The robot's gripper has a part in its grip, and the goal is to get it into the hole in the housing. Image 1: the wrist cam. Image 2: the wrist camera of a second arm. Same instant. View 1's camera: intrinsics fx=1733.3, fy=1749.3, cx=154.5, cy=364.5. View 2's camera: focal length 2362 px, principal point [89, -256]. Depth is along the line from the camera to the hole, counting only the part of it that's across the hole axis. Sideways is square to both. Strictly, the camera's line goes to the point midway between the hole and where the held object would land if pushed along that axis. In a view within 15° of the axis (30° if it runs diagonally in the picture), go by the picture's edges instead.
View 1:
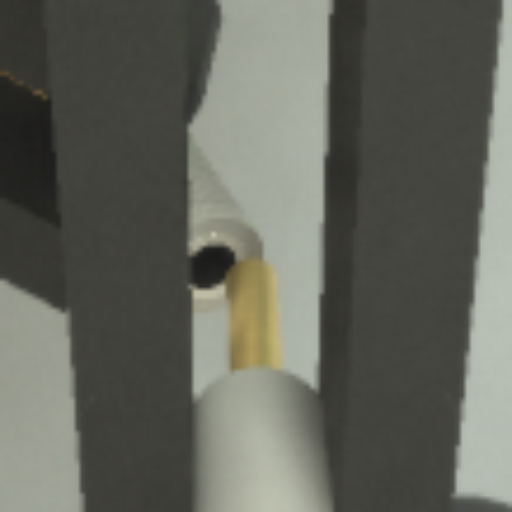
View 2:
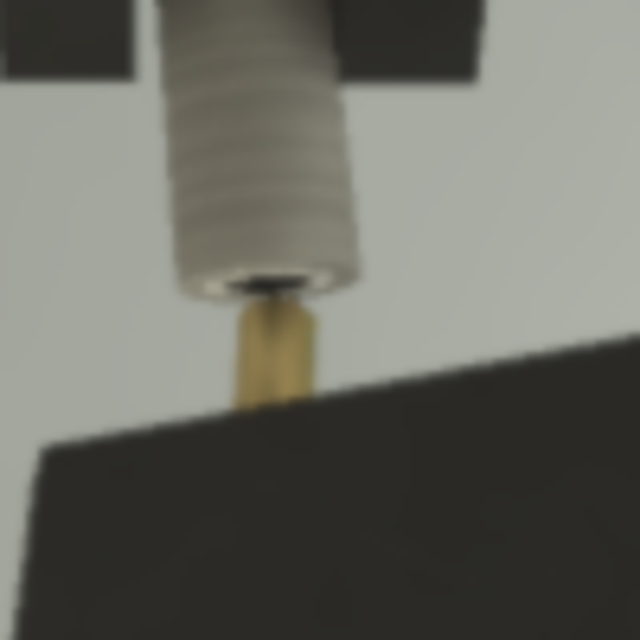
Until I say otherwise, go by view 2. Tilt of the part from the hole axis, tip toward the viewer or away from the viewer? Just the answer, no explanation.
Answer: Away
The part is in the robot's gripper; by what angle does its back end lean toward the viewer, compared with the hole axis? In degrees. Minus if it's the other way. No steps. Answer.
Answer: 18
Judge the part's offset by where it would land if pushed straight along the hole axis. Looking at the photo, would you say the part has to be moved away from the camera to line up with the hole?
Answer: No
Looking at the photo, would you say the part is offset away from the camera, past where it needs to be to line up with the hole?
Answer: Yes
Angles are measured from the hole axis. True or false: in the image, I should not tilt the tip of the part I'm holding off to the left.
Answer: False
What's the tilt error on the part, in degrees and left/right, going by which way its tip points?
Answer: 8° right
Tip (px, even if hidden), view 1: [251, 274]
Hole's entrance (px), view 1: [210, 266]
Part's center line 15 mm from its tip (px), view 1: [256, 394]
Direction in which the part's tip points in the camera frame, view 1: [0.02, -0.61, 0.79]
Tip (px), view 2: [278, 310]
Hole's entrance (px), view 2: [269, 283]
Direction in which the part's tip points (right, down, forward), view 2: [0.11, -0.73, 0.67]
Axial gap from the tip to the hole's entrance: 0.0006 m
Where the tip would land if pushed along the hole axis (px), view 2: [277, 297]
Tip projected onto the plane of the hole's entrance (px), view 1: [248, 270]
